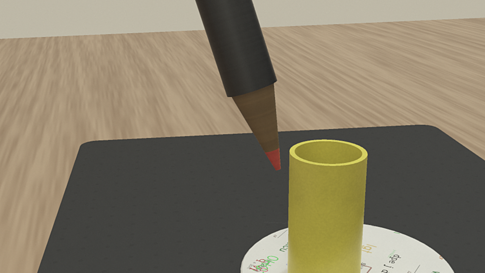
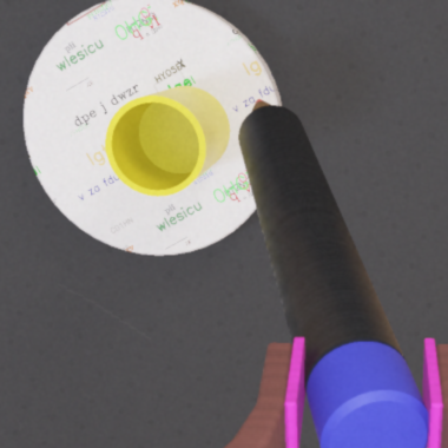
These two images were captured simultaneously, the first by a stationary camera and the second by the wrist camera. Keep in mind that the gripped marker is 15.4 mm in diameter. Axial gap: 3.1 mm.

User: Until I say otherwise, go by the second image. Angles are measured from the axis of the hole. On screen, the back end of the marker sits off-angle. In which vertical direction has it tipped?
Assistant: Down

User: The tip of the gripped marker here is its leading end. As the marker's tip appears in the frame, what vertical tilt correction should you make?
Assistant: Tip tilted down

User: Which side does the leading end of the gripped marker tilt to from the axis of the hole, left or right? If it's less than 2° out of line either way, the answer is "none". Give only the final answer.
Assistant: left

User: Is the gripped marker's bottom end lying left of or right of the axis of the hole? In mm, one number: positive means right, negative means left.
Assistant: 27.5

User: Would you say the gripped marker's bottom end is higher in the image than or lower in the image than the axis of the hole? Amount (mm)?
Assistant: 11.6 mm higher

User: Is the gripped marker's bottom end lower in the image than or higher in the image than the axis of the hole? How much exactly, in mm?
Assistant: 11.6 mm higher
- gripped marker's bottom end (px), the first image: (278, 169)
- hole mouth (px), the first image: (328, 151)
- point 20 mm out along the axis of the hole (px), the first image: (330, 94)
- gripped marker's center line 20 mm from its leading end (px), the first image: (257, 106)
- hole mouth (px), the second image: (155, 146)
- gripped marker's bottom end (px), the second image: (259, 101)
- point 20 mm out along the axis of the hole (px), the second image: (138, 155)
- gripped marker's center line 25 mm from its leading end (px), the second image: (271, 136)
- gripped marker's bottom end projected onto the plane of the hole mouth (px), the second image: (260, 100)
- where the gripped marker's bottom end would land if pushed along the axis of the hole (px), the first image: (278, 179)
